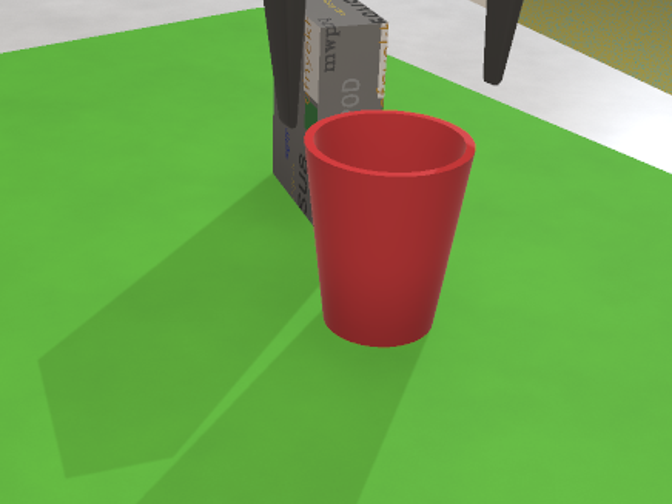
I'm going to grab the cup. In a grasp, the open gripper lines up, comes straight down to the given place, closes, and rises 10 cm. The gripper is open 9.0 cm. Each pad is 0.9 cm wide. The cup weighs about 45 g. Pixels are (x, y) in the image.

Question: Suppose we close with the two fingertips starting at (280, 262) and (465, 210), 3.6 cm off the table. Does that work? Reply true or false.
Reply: true
